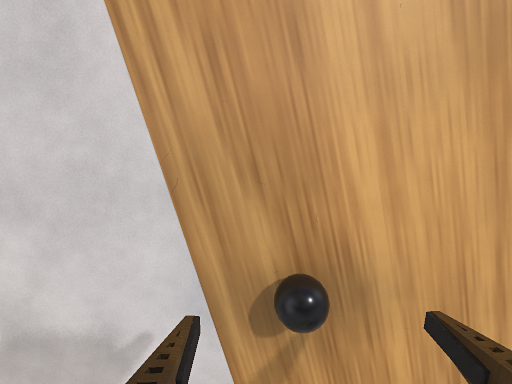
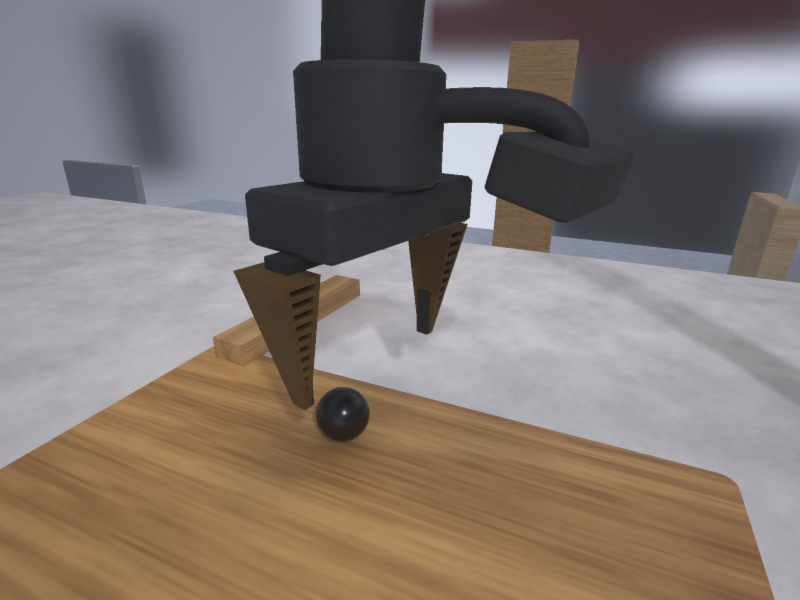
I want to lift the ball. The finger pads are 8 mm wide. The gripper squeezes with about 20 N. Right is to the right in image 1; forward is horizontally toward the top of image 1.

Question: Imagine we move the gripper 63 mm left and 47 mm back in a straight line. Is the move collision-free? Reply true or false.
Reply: true
